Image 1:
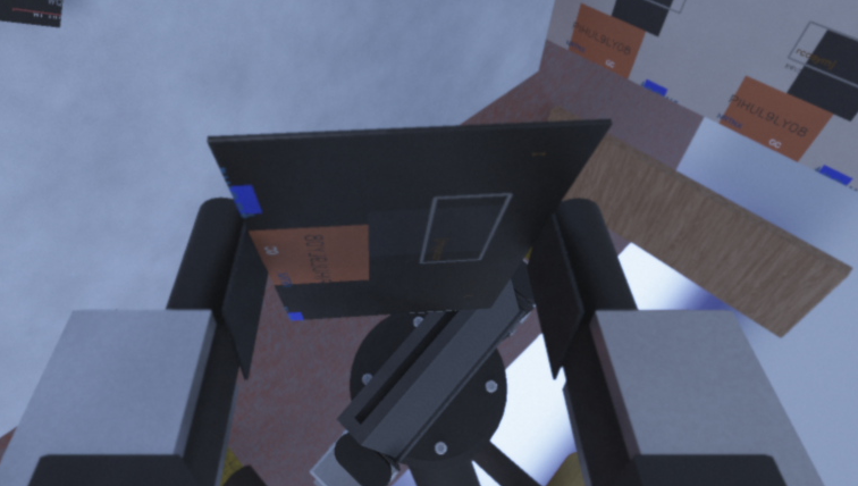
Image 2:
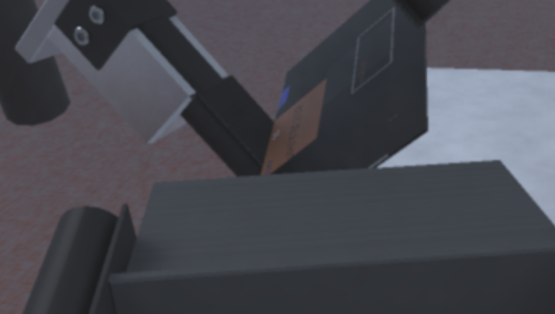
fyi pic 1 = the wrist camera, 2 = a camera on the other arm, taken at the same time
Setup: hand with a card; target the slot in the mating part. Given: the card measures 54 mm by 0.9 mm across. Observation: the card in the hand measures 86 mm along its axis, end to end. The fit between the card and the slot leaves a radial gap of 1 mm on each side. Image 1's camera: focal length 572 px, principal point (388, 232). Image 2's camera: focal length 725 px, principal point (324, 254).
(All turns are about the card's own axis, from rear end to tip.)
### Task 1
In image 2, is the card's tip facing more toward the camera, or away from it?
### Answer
toward

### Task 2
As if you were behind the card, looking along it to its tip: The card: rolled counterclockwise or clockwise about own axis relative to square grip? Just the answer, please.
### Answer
counterclockwise

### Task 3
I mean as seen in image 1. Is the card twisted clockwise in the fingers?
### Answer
no

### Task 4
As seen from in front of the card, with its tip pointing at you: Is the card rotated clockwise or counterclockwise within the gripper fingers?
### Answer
clockwise

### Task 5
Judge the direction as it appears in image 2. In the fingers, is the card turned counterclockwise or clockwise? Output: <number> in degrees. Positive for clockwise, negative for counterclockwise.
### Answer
4.1
